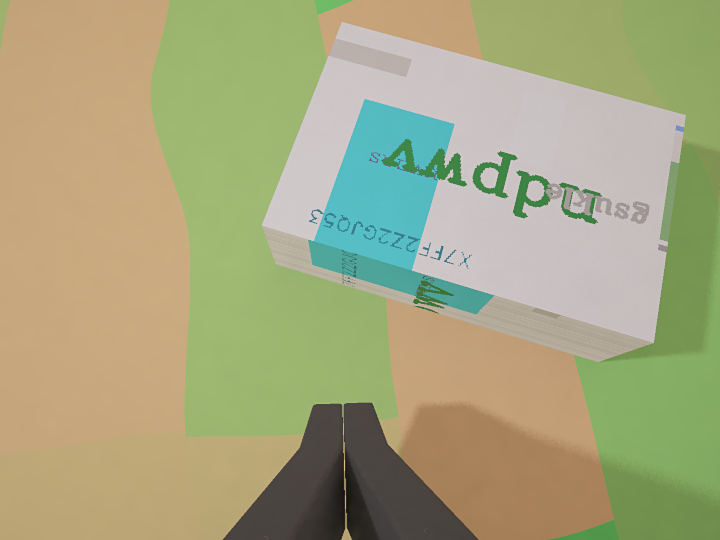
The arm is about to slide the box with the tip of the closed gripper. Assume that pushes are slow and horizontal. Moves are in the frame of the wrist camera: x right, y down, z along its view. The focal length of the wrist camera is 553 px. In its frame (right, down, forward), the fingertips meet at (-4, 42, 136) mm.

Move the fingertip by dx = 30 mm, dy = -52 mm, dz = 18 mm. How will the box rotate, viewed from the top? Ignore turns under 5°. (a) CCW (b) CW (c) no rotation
c
